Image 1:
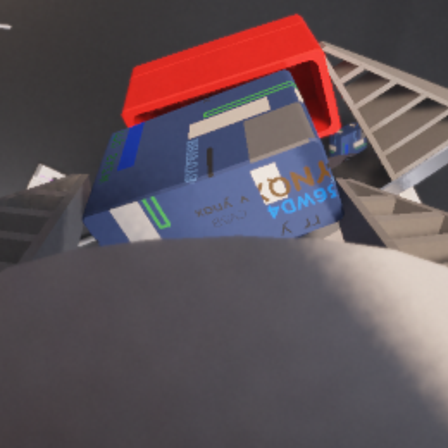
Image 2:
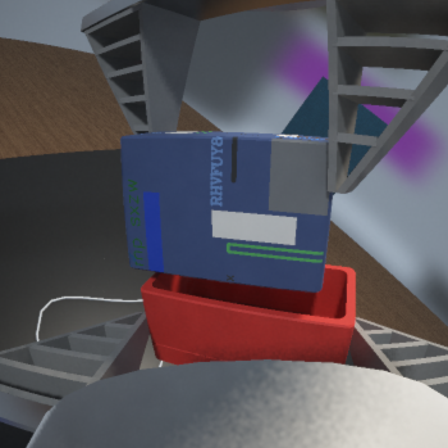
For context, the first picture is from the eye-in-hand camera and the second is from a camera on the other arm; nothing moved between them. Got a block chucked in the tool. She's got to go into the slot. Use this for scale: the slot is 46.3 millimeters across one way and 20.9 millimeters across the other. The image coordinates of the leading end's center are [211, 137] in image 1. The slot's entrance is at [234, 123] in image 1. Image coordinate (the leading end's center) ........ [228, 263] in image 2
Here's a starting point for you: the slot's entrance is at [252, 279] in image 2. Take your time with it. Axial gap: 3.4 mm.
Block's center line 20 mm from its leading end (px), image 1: [212, 187]
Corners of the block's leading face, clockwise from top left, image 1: [110, 135], [286, 69], [311, 137], [145, 194]
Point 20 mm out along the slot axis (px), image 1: [243, 176]
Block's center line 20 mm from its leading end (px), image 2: [229, 182]
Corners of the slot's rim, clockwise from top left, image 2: [184, 248], [347, 270], [345, 320], [148, 286]
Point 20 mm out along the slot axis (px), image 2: [253, 202]
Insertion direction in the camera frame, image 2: [-0.02, 0.91, 0.41]
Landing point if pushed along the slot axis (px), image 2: [229, 275]
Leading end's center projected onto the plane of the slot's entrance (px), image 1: [210, 129]
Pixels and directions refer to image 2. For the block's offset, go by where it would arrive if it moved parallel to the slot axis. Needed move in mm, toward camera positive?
2.2 mm
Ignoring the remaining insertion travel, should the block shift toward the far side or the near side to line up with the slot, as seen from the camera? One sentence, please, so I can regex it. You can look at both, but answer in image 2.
It should shift toward the near side.
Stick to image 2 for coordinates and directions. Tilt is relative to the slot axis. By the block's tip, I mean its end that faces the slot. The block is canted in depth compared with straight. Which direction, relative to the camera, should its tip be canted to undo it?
Away from the camera
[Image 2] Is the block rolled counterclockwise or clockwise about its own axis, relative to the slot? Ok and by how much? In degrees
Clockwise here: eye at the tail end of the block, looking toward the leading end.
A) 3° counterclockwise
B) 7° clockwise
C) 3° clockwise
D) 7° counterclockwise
A
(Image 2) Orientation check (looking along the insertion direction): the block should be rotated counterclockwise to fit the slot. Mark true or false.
False
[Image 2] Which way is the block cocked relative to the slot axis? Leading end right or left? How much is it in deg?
1° left
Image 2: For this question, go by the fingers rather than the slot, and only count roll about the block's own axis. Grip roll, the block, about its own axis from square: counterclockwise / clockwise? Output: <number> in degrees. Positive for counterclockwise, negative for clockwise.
24
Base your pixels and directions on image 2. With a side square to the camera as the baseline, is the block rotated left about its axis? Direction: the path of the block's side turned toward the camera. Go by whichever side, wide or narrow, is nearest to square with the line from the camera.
Yes
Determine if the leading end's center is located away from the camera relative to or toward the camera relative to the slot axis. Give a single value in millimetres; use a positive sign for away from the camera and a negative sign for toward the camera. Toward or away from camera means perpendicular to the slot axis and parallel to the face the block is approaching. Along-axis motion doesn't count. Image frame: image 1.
1.0
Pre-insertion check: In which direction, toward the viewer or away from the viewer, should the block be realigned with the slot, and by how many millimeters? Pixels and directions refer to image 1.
Toward the viewer, 1.0 mm
